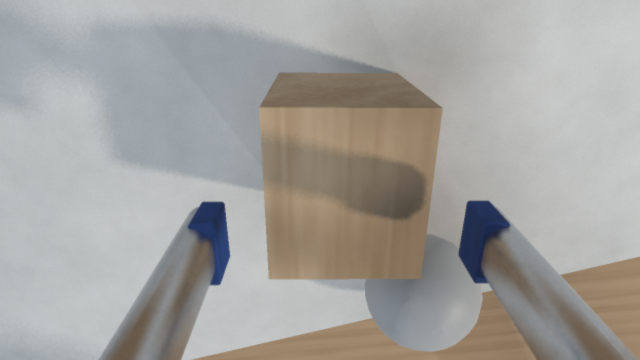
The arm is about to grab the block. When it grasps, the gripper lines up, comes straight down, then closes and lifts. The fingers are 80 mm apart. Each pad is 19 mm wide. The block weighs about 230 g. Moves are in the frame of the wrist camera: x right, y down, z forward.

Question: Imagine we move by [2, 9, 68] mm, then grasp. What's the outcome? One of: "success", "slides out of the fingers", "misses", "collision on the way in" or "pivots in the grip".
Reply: success
